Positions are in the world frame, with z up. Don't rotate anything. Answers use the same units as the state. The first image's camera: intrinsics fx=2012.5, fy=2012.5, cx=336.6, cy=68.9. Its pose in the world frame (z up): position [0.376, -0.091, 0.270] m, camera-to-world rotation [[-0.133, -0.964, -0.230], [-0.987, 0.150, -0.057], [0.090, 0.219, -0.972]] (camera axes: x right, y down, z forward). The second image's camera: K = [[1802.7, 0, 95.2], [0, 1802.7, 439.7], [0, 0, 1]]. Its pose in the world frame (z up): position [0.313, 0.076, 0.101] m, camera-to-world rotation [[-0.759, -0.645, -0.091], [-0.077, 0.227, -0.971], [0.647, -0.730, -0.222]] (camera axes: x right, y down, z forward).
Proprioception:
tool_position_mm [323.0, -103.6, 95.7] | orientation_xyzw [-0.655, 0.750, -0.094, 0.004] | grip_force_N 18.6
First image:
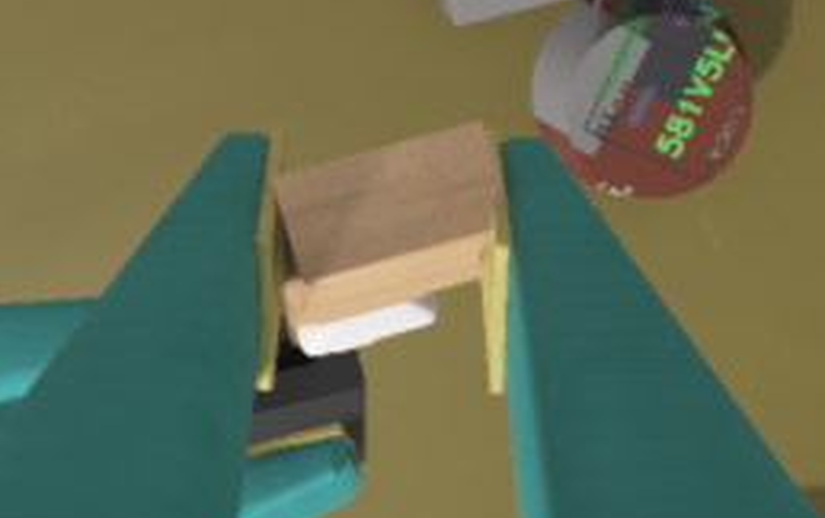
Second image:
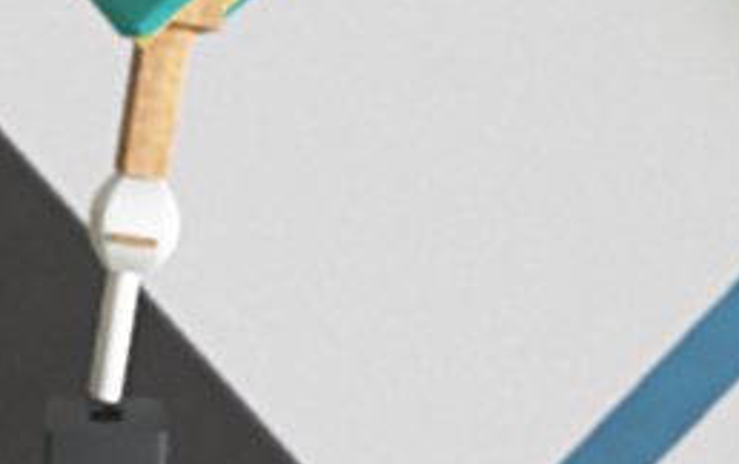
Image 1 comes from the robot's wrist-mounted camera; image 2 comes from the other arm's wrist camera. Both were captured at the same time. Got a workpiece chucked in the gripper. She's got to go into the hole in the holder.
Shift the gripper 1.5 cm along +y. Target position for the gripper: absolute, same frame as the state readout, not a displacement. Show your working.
Now at [323.0, -103.6, 95.7]
Move by [0.0, 15.0, 0.0]
x: 323.0 + 0.0 = 323.0
y: -103.6 + 15.0 = -88.6
z: 95.7 + 0.0 = 95.7
Answer: [323.0, -88.6, 95.7]
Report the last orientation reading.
[-0.655, 0.750, -0.094, 0.004]
